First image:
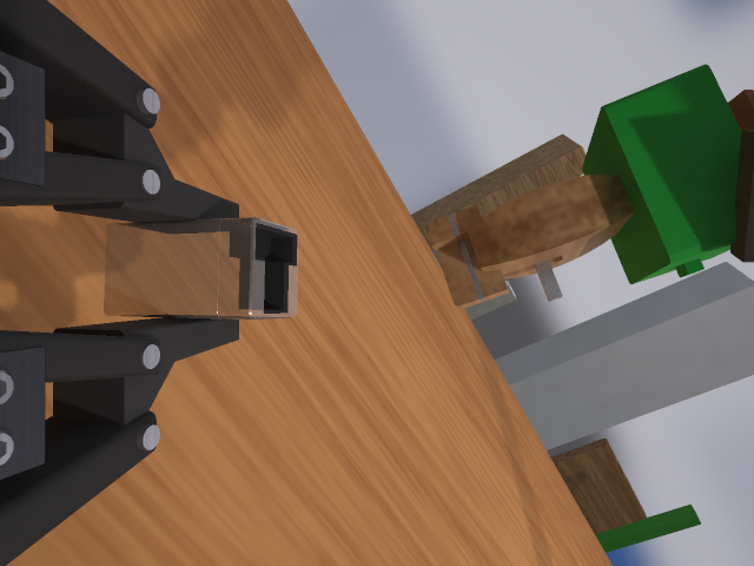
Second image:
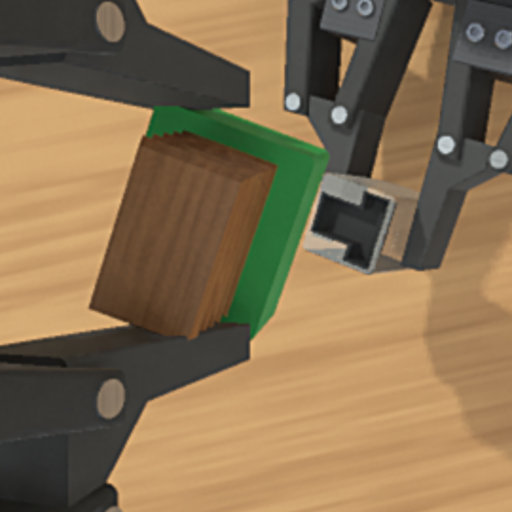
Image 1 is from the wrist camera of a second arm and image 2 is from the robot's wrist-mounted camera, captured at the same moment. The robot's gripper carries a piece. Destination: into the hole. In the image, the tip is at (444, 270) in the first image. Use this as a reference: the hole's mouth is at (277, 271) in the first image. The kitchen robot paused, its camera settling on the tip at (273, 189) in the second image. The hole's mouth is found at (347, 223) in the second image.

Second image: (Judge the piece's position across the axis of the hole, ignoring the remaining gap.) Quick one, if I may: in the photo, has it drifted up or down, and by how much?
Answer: Up, 7.0 mm
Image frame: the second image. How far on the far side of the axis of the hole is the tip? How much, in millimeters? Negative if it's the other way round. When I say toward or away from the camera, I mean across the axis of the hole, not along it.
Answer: -1.5
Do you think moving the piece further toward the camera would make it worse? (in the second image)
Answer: Yes
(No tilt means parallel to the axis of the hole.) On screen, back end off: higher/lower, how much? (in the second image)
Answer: Lower, 8°
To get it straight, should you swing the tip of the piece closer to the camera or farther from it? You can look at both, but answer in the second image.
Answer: closer
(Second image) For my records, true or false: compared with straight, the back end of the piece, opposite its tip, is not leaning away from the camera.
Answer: True
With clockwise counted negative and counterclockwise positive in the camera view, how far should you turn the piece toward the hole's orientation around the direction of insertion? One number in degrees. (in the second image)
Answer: +3°
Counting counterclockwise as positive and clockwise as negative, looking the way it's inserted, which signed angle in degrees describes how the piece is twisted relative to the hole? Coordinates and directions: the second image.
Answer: -3°
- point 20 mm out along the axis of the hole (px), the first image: (360, 270)
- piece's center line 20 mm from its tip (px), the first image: (547, 232)
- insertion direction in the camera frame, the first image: [-0.95, 0.00, 0.31]
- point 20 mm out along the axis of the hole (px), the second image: (309, 222)
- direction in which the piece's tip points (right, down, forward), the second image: [0.01, -0.18, 0.98]
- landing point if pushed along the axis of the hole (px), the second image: (353, 196)
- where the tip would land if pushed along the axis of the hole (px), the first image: (260, 271)
